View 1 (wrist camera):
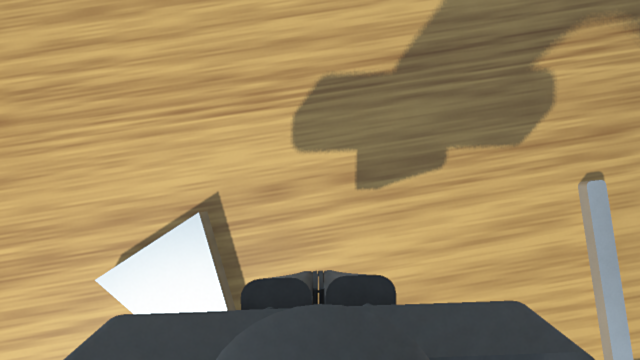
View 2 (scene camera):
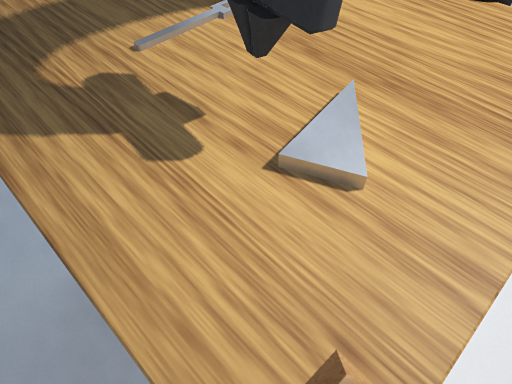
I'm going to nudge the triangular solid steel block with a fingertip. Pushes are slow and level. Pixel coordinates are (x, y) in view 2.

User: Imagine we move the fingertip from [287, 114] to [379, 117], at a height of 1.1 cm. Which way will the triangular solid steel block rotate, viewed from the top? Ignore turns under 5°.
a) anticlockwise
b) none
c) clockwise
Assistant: c
